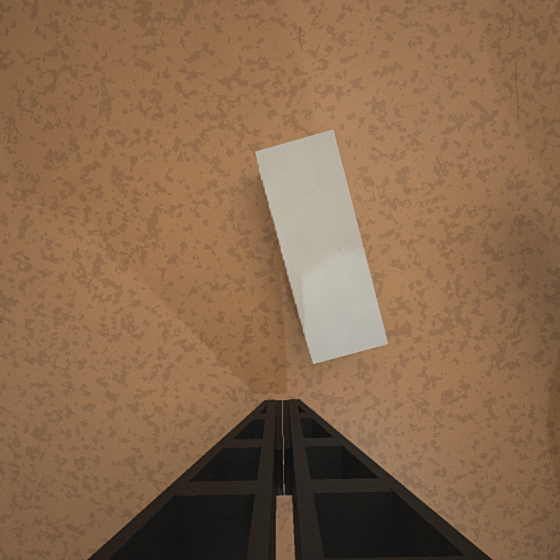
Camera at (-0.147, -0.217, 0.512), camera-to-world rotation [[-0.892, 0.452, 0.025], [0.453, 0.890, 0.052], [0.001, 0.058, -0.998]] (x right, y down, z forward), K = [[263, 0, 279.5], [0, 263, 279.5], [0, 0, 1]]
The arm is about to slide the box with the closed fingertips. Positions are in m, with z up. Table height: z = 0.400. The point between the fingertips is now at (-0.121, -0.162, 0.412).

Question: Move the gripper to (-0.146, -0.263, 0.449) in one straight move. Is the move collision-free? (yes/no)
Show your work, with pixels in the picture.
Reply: Path of the gripper's tip: (282, 418) to (184, 87)
Height above the table: 0.012 m to 0.049 m
Nothing is in the way.
Answer: yes

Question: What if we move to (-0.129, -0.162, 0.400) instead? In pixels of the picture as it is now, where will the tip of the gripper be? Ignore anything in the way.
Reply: (300, 394)

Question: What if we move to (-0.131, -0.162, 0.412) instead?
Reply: (305, 407)

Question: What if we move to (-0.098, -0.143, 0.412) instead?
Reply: (253, 483)
